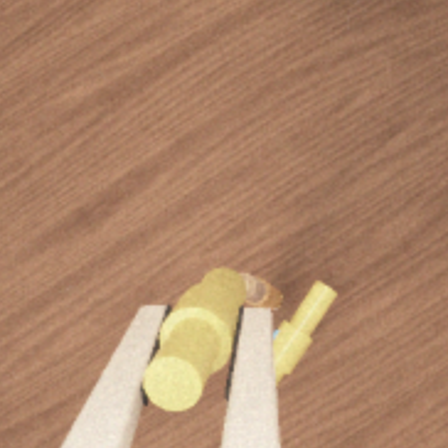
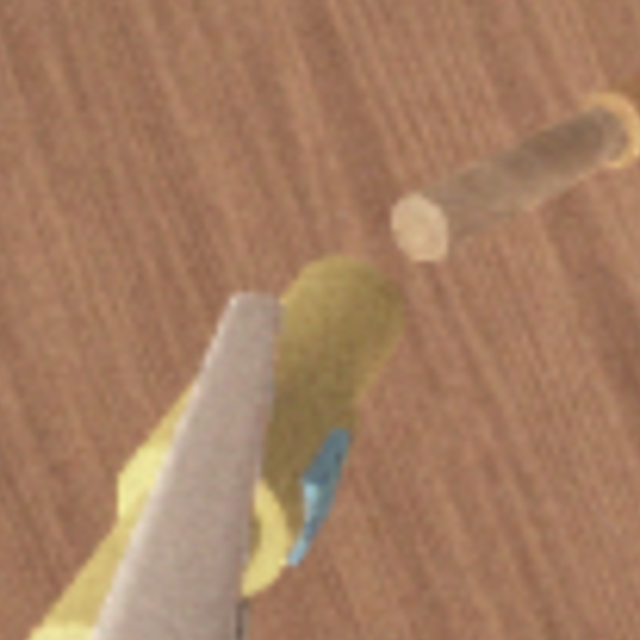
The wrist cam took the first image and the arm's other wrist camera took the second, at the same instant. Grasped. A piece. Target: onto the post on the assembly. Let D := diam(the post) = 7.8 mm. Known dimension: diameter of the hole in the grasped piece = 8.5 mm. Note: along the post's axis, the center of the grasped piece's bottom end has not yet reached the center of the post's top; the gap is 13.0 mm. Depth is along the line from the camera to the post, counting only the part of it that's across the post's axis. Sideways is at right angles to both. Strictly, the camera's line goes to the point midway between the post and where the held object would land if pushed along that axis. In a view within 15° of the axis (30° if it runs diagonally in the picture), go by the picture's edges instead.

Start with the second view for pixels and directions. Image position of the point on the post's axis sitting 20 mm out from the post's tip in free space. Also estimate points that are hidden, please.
(300, 291)
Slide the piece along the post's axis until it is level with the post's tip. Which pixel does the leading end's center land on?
(419, 270)
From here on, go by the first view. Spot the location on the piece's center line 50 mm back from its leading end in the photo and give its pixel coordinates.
(188, 354)
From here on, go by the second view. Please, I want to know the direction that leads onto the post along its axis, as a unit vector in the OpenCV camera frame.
[0.53, -0.19, 0.83]
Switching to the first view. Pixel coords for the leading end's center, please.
(223, 289)
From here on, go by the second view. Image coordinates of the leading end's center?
(349, 308)
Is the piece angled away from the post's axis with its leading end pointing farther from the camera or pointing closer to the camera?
farther
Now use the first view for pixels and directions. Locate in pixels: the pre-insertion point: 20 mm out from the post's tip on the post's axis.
(235, 282)
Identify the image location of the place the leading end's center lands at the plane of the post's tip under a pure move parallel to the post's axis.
(229, 291)
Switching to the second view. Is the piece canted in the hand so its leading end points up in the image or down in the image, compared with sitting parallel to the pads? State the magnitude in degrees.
up, 2°
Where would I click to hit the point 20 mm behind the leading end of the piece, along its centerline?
(285, 400)
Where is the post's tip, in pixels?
(411, 233)
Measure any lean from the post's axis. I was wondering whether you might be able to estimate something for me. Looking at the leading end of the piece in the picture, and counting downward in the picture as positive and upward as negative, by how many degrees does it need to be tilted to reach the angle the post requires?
+14°
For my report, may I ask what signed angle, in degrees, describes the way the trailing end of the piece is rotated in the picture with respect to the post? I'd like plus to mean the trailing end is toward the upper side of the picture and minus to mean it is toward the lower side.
-14°
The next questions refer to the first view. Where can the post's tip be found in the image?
(242, 285)
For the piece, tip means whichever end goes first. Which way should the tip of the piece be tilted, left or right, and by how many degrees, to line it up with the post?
Left, 2 degrees
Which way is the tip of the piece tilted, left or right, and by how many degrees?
Right, 2 degrees
